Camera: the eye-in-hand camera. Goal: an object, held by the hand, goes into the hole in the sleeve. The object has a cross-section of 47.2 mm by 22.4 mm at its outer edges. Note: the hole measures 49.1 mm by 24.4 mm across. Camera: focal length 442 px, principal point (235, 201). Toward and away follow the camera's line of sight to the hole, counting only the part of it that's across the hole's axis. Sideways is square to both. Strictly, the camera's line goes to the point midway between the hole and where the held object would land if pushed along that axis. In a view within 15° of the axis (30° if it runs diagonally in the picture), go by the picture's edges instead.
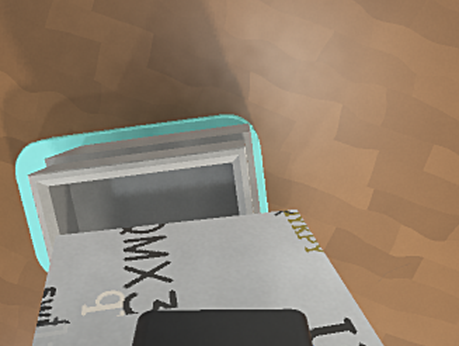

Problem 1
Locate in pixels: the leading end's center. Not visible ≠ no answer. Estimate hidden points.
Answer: (184, 263)
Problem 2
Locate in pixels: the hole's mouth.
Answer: (146, 220)
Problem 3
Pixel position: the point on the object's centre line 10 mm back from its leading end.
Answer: (190, 296)
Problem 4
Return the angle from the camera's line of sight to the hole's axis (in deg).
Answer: 21
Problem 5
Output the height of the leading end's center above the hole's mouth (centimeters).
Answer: 2.5
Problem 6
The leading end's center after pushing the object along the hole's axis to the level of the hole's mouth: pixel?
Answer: (195, 228)
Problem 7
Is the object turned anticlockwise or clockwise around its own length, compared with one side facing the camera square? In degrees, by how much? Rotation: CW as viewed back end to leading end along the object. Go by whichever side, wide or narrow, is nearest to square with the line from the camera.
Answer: 6° clockwise
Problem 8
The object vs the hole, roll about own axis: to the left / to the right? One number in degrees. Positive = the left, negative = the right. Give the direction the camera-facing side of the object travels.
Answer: -7
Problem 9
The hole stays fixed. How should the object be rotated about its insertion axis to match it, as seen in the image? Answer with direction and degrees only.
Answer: counterclockwise 7 degrees
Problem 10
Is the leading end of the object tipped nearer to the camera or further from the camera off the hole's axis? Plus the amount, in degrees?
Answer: 9° nearer
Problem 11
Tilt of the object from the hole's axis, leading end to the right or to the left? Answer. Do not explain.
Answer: Left
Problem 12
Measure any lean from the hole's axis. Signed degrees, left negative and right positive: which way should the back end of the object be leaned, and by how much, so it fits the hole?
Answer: -19°
